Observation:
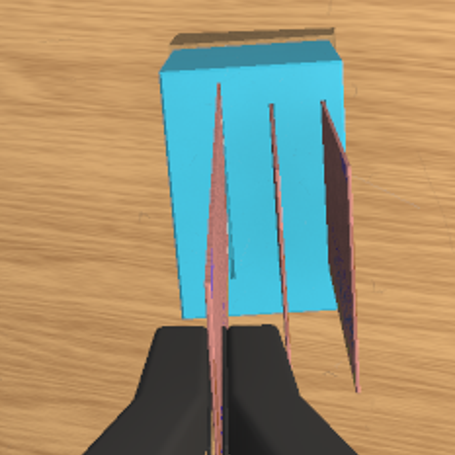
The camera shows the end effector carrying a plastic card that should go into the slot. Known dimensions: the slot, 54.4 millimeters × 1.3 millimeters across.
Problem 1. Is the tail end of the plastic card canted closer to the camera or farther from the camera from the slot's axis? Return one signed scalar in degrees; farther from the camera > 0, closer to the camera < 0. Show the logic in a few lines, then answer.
Leading end at (223, 171)
50 mm back along its center line: (220, 283)
If it were straight, that would be at (211, 260)
The difference has a component of 22.9 px farther from the camera
At about 4.38 px/mm, that's 22.9 / 4.38 = 5.2 mm
Its tail end leans asin(5.2 / 50) = 6° that way, so its leading end points closer to the camera
Answer: 6

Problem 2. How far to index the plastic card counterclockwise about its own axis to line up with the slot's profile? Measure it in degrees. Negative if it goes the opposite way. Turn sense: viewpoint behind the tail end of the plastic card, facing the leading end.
2

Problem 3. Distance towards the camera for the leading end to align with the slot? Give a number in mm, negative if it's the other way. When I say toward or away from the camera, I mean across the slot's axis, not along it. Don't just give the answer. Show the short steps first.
Leading end at (223, 171), slot at (226, 195)
Gap along the axis ≈ 5.6 mm
Pushed straight in, it lands at (224, 163)
Its miss has a component of 31.2 px closer to the camera
Scale that way ≈ 3.19 px/mm
Offset = 31.2 / 3.19 = 9.8 mm
Answer: -9.8

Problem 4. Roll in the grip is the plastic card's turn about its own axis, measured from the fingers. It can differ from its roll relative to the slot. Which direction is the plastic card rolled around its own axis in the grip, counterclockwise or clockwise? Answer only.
Counterclockwise

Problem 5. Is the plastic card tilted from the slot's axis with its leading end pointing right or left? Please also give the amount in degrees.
Left, 3 deg
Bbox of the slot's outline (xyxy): [217, 110, 234, 276]
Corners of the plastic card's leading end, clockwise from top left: (217, 87), (220, 87), (228, 248), (225, 248)
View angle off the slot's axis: 24 deg
